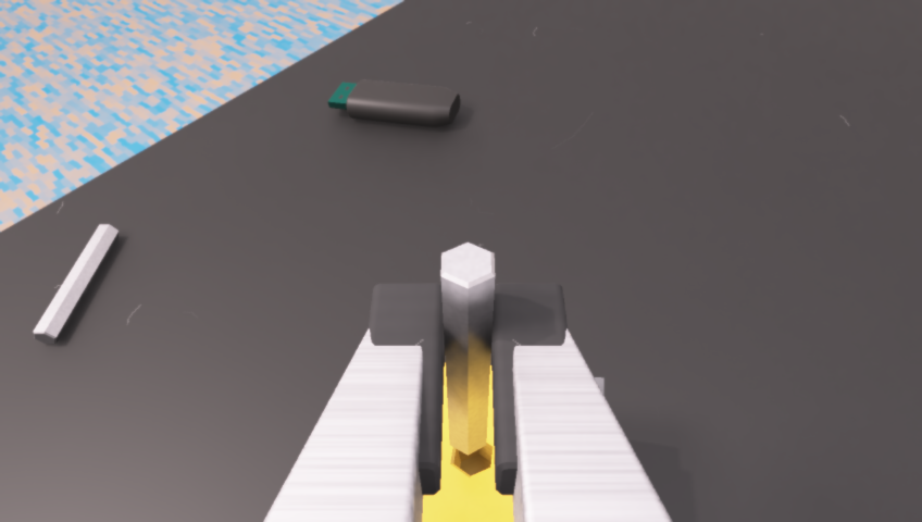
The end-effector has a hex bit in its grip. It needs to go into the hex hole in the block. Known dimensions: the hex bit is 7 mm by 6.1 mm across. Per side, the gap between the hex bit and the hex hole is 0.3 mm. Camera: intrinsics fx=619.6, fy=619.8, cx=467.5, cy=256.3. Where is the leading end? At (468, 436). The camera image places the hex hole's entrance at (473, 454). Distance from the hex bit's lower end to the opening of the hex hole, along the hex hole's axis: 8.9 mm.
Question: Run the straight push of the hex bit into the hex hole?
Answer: Not yet. Swing the hex bit's top 5 degrees left, pivoting on its leading end. Turn it 7 degrees clockwise, as seen from its top. Move the hex bit 0.8 mm farther from the camera. Then slide it straight in.
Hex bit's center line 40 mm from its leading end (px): (468, 286)
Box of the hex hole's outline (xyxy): [453, 435, 492, 473]
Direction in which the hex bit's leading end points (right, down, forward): [0.00, 0.66, 0.75]
